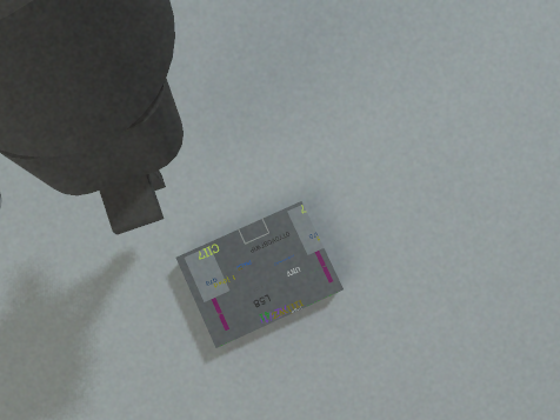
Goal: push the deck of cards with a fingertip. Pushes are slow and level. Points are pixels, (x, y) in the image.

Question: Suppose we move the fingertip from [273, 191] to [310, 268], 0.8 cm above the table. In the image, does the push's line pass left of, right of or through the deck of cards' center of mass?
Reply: Right of it

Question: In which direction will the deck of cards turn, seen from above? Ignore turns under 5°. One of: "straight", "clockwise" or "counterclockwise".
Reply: clockwise
